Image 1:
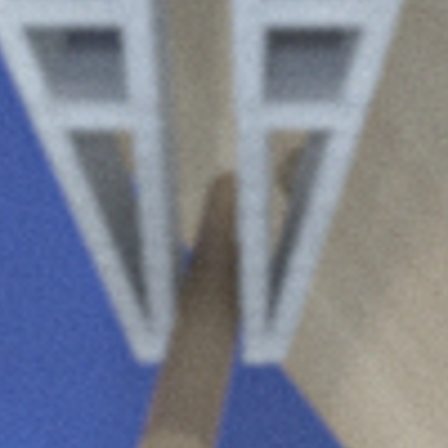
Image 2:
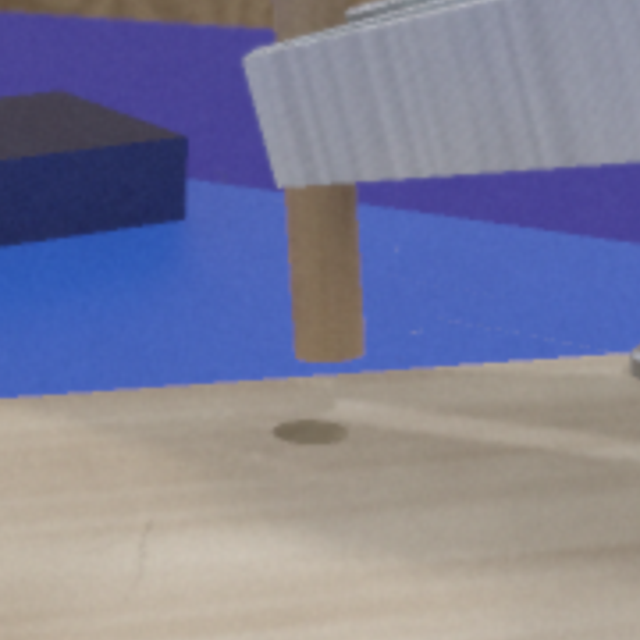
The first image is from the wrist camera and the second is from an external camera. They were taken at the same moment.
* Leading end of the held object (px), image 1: x=236, y=198
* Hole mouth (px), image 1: x=310, y=176
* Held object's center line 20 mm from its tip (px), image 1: x=209, y=310
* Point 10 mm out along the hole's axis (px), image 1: x=304, y=215
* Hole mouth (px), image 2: x=311, y=432
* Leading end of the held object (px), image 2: x=329, y=354
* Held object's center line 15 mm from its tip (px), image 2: x=317, y=146
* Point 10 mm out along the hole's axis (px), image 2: x=314, y=295
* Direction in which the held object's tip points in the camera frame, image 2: [0.03, 0.95, 0.32]
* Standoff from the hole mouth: 4 mm
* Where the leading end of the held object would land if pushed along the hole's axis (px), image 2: x=328, y=406
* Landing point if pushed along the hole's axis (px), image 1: x=240, y=183

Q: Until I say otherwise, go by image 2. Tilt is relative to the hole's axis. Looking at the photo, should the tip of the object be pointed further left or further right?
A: It should be pointed further left.

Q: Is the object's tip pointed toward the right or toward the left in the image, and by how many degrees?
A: Toward the right, 5°

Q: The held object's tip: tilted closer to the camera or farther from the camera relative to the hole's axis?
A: Closer

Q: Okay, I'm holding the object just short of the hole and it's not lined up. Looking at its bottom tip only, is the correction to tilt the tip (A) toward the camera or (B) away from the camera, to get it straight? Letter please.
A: B

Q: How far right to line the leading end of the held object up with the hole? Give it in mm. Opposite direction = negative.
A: -1

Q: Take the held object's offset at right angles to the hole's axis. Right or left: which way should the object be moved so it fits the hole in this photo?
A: left

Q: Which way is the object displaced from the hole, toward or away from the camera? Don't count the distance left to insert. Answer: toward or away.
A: away

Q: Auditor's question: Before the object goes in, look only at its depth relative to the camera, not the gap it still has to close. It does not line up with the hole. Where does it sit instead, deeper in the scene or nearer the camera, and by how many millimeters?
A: Deeper in the scene, 6 mm

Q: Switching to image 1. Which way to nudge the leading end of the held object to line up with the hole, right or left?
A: Right

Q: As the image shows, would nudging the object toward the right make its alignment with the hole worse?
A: No
